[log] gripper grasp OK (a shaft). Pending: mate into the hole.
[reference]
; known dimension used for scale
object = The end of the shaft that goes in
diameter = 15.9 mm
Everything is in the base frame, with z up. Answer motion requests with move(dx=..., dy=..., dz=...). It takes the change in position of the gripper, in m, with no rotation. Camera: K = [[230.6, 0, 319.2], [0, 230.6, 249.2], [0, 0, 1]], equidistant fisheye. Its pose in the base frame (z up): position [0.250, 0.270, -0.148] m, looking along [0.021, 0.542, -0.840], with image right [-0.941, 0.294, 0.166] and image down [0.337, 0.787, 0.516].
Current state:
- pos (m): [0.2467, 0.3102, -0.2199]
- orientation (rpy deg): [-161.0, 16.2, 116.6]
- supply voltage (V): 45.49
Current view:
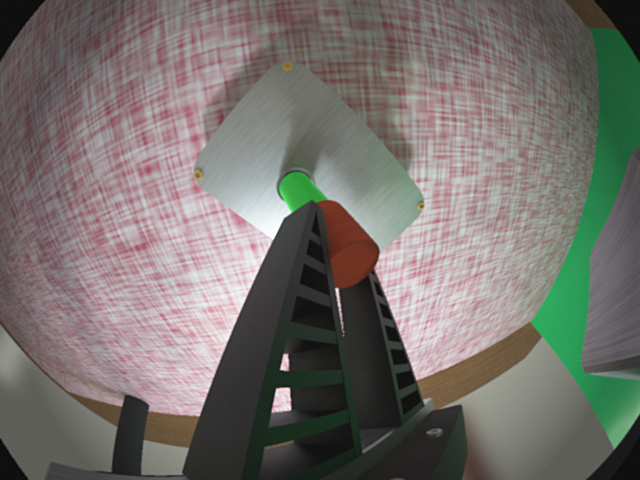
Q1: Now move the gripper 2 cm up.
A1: move(dx=0.0000, dy=0.0000, dz=0.0200)

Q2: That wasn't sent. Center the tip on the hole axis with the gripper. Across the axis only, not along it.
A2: move(dx=-0.0004, dy=0.0010, dz=0.0000)
